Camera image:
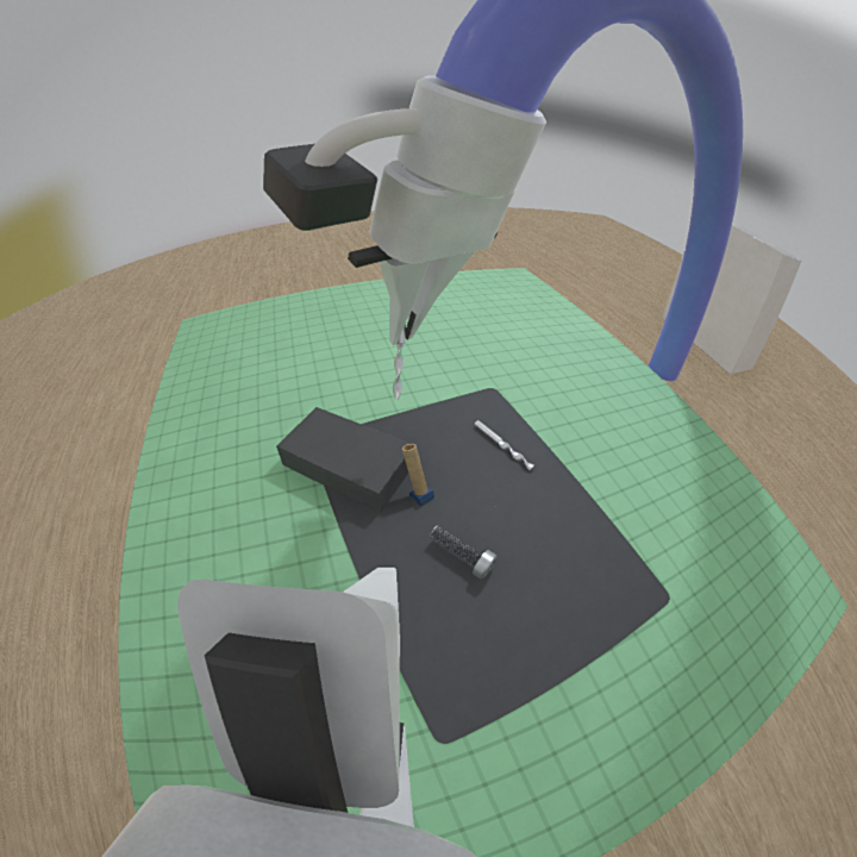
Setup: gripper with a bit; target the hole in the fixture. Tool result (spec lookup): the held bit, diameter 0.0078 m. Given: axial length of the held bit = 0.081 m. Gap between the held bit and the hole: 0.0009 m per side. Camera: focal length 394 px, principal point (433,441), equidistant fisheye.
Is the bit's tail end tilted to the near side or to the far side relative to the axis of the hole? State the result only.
far side
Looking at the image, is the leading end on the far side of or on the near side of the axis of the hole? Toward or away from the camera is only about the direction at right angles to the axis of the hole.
far side
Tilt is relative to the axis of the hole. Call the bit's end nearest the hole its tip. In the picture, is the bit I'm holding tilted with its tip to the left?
Yes
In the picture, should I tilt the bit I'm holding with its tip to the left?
No
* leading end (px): (396,398)
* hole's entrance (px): (409,447)
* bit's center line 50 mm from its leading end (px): (400,336)
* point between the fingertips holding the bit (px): (400,340)
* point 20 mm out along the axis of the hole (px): (403,426)
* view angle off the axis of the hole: 62.5 degrees
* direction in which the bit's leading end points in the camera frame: [-0.07, 0.96, 0.28]
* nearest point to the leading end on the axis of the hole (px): (396,400)
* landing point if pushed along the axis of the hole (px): (409,445)
